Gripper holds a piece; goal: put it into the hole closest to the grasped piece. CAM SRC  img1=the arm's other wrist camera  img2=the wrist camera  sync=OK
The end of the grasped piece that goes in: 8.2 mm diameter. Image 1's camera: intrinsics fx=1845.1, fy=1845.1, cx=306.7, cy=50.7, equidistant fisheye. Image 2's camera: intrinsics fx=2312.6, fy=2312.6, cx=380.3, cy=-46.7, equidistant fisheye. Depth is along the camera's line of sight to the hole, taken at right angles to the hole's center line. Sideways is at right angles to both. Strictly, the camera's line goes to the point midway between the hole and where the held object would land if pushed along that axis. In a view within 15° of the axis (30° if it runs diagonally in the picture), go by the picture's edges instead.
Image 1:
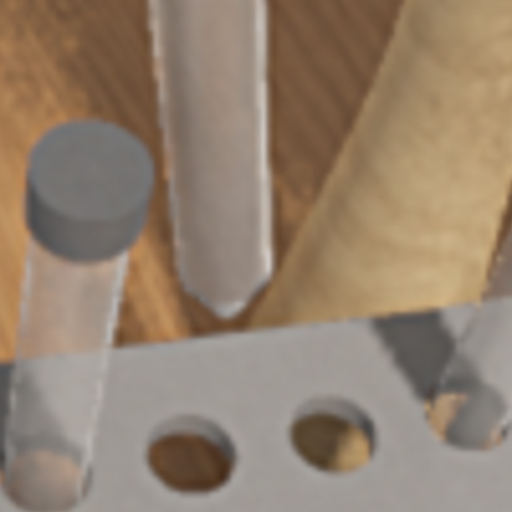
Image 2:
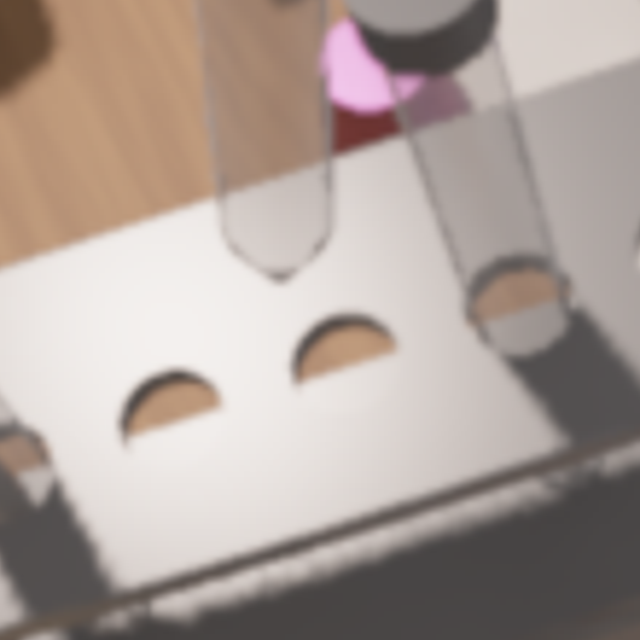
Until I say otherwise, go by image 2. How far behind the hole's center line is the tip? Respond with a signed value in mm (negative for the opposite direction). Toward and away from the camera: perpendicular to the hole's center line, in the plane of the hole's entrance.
-2.7
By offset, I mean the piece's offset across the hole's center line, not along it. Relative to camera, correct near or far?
Far
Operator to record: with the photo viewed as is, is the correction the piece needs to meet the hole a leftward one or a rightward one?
Rightward
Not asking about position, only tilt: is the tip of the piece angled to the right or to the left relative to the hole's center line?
Left
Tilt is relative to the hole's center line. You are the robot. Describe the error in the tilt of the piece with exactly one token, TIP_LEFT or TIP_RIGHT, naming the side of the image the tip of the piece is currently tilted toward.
TIP_LEFT
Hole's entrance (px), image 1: (191, 454)
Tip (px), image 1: (227, 307)
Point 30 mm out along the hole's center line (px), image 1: (237, 291)
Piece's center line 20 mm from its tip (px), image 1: (218, 185)
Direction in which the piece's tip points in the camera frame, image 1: [0.00, 0.62, 0.79]
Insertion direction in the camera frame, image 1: [-0.19, 0.66, 0.73]
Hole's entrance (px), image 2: (344, 361)
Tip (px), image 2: (280, 273)
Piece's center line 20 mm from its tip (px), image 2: (269, 121)
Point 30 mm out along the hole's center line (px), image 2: (260, 190)
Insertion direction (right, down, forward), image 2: [0.19, 0.56, 0.81]
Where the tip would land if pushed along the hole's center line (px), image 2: (342, 395)
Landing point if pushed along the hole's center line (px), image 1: (193, 428)
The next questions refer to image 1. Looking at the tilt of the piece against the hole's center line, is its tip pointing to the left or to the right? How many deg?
9.8 degrees right
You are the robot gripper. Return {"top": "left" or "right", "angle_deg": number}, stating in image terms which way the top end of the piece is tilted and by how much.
{"top": "left", "angle_deg": 9.8}
